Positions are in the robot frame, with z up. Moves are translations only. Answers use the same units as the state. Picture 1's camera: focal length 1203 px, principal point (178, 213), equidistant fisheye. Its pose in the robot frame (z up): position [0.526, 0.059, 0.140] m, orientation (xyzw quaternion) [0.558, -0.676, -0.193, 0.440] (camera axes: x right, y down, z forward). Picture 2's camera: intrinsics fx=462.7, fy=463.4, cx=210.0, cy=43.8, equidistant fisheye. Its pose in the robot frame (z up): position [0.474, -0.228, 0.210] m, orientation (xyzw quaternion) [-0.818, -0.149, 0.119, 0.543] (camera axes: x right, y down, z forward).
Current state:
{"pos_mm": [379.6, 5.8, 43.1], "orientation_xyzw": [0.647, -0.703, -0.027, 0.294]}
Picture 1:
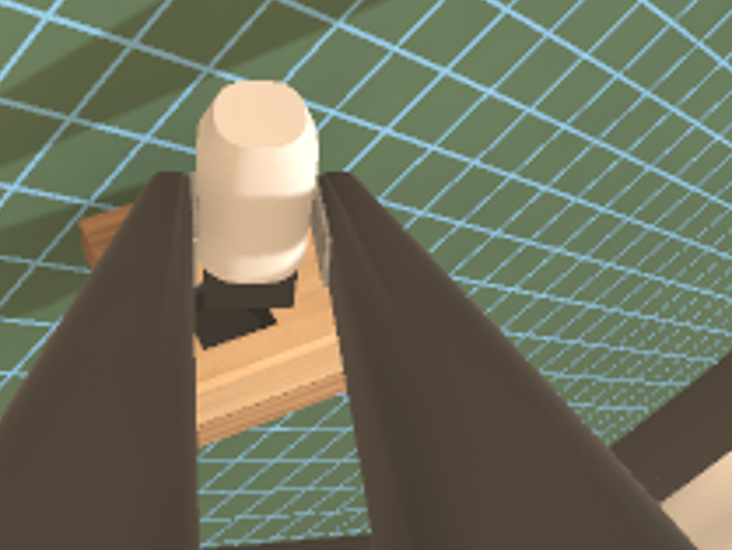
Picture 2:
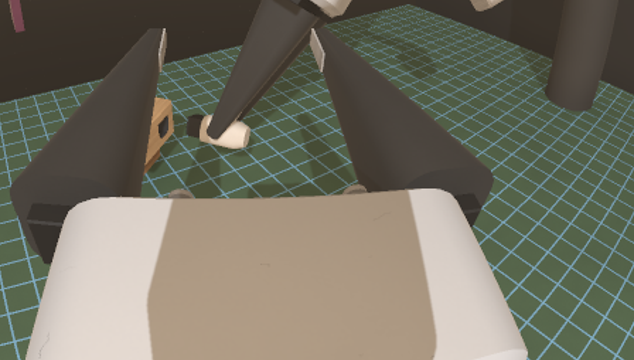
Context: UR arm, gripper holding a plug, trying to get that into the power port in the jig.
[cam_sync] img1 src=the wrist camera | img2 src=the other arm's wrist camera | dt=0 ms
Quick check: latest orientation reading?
[0.647, -0.703, -0.027, 0.294]
